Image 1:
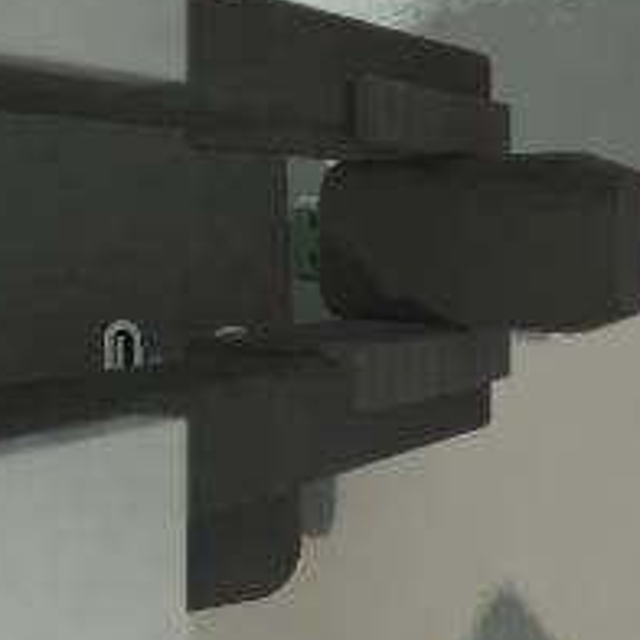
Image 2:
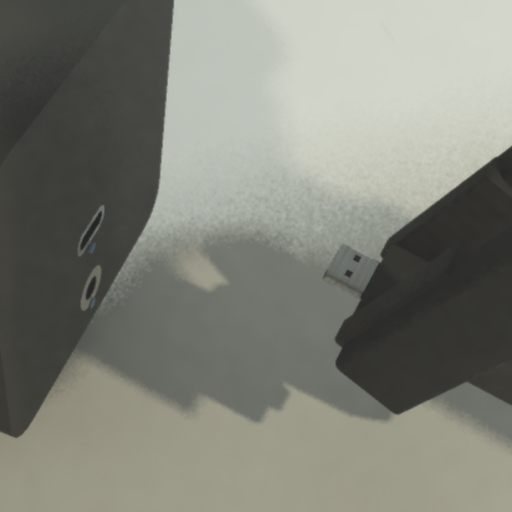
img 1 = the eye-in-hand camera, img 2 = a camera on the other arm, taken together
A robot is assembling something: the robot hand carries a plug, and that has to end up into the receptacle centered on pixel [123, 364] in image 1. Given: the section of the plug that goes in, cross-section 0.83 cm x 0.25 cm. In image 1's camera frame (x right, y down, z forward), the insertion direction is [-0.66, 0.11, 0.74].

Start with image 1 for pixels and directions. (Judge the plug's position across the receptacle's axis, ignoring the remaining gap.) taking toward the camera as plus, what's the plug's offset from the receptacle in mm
-1.5 mm

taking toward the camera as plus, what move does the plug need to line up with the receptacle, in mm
+1.5 mm

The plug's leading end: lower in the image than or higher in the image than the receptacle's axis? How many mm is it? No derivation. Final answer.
Higher, 10.9 mm

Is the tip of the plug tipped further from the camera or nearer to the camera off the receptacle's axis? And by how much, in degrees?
Nearer, 6°

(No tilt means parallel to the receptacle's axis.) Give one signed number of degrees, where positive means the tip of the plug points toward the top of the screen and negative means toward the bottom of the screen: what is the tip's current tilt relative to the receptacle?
7

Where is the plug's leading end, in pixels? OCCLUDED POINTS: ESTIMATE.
[301, 239]

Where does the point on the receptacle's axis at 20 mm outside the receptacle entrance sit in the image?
[208, 357]

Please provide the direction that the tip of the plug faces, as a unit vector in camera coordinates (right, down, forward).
[-0.74, 0.00, 0.67]

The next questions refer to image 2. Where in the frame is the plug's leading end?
[332, 261]

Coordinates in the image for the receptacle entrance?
[90, 230]

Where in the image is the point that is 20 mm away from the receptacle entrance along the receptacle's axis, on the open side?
[204, 269]

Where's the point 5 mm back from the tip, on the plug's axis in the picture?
[359, 275]

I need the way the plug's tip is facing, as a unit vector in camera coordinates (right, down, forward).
[-0.87, -0.47, 0.16]

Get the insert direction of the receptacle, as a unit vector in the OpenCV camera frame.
[-0.93, -0.33, 0.19]

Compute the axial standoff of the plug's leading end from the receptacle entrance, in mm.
38.2 mm

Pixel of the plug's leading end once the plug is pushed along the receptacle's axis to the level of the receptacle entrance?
[117, 189]

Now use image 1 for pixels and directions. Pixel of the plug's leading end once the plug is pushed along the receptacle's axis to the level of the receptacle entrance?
[123, 273]
